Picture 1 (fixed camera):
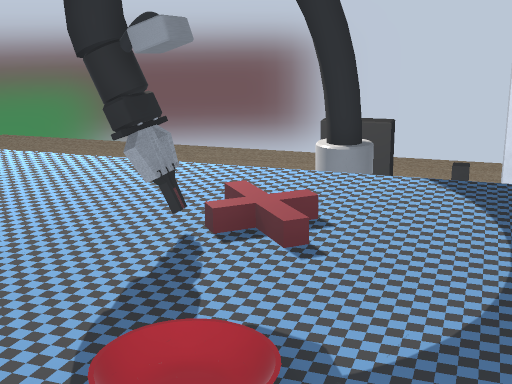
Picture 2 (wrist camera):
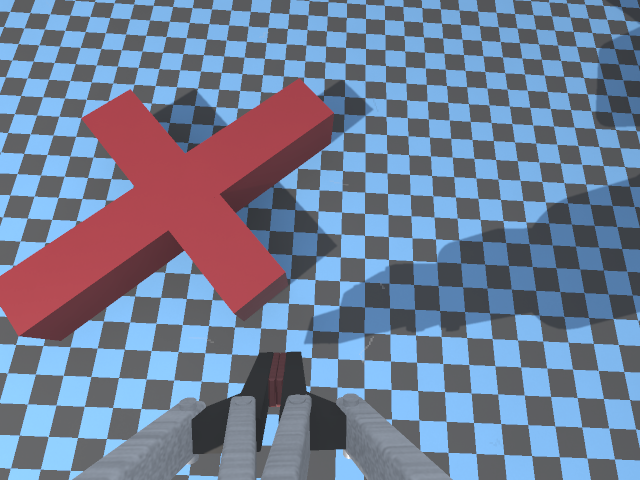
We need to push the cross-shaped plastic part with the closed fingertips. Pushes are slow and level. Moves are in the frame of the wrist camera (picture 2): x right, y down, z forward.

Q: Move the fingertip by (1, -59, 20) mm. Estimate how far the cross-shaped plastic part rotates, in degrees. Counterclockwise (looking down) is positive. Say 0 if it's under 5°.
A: 23

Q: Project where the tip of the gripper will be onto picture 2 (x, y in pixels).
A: (287, 215)

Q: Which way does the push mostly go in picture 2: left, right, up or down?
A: up

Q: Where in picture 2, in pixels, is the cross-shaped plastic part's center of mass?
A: (186, 202)
